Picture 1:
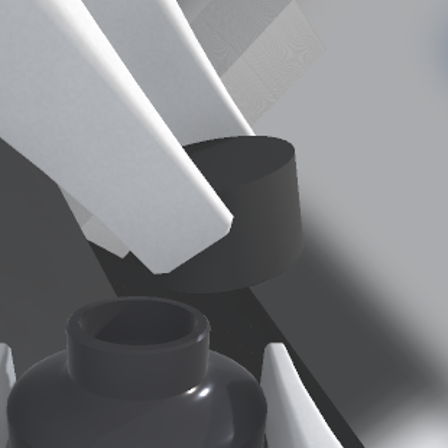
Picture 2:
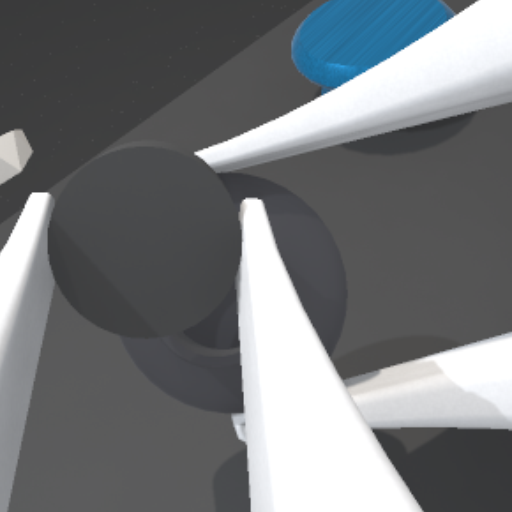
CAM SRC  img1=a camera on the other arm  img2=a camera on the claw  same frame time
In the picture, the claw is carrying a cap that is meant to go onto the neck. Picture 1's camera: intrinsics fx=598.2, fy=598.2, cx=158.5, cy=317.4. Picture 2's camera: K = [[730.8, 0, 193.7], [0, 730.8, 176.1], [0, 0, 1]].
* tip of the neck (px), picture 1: (138, 320)
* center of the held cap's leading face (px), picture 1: (222, 254)
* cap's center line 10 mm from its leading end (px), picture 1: (214, 208)
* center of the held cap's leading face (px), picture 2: (149, 224)
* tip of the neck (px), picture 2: (214, 297)
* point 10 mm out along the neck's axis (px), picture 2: (206, 302)
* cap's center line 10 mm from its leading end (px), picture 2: (147, 233)
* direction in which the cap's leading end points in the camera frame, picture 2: [-0.02, -0.10, 0.99]
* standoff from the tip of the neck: 12 mm
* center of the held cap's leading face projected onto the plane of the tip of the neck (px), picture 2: (162, 225)
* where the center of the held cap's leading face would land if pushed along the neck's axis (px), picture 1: (219, 309)
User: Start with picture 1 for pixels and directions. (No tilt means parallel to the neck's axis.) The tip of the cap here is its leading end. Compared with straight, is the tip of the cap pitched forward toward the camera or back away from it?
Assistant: The tip is pitched back away from the camera.
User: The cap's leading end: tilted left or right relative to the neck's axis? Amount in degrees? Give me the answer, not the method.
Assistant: 13° right
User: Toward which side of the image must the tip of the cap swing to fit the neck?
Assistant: Left
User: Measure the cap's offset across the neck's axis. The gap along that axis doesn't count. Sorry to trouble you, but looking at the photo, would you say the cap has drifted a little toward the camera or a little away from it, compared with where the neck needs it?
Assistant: away
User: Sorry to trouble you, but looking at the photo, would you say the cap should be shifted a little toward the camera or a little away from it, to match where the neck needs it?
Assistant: toward
